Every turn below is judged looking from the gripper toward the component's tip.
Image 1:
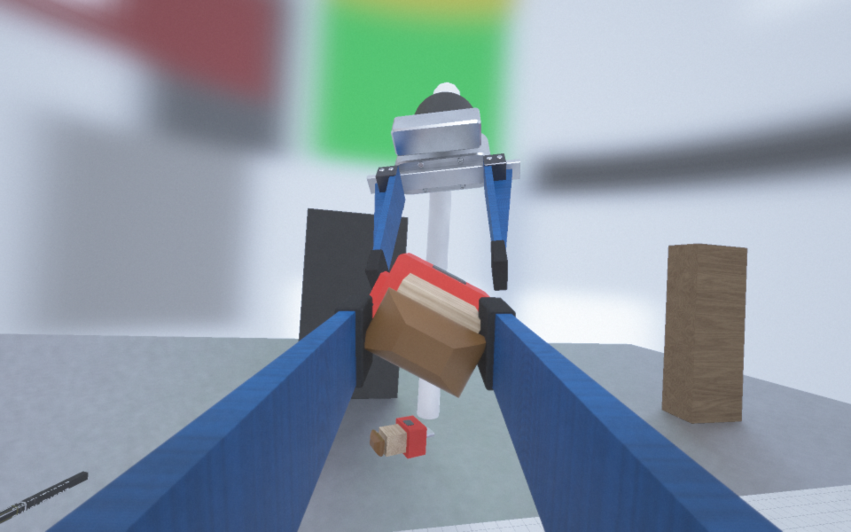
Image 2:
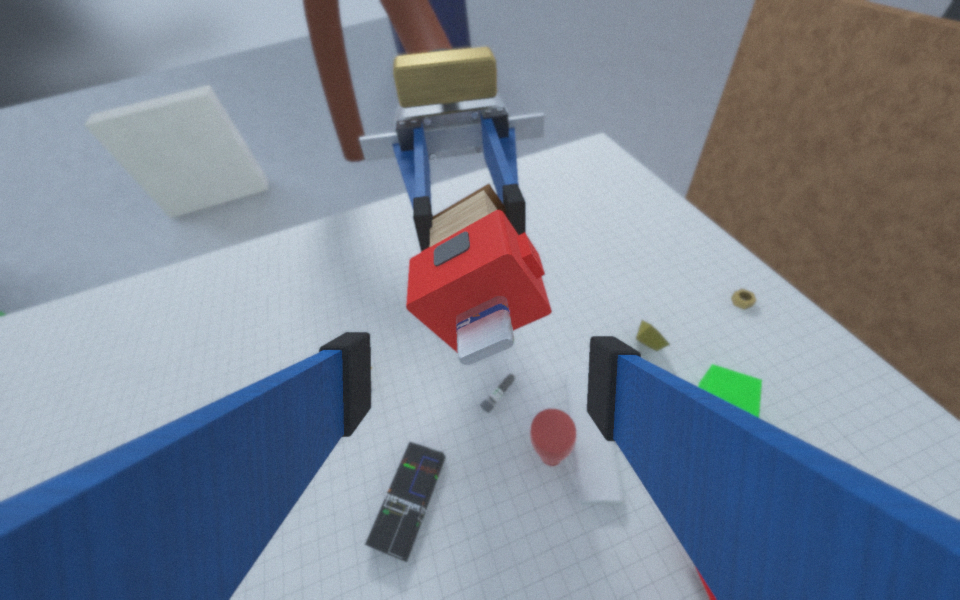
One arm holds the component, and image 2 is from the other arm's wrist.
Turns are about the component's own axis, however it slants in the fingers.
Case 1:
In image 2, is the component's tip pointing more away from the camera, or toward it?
Toward

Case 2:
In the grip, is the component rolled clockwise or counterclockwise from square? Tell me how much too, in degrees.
26.4° clockwise
